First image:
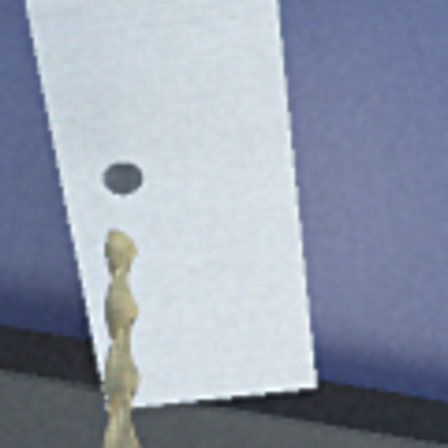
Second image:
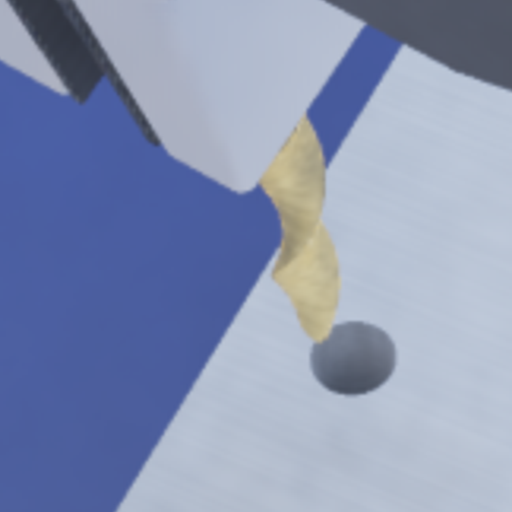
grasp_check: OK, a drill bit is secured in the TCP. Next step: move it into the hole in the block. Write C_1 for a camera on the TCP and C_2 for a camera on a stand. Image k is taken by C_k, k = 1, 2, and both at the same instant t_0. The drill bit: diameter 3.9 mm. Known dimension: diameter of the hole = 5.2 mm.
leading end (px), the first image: (121, 238)
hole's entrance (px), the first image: (122, 178)
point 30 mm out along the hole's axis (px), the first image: (124, 360)
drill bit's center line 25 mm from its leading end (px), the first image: (122, 402)
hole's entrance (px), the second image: (353, 358)
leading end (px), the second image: (311, 313)
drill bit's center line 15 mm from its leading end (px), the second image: (287, 162)
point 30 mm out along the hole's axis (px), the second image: (308, 54)
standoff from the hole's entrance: 8 mm
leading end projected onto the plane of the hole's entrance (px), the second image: (323, 388)
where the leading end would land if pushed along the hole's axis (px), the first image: (121, 195)
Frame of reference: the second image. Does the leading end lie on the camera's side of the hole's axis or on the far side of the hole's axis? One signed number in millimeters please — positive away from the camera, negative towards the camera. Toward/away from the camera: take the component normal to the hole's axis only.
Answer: -2
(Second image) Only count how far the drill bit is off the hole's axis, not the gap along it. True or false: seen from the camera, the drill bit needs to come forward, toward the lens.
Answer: False
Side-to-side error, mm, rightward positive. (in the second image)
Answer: -2 mm
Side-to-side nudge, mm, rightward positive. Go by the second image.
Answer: 2 mm
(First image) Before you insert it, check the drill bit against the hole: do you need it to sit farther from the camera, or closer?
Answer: Closer
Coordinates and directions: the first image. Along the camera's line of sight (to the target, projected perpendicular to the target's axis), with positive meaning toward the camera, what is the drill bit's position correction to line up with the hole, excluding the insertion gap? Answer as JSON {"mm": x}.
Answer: {"mm": 3}
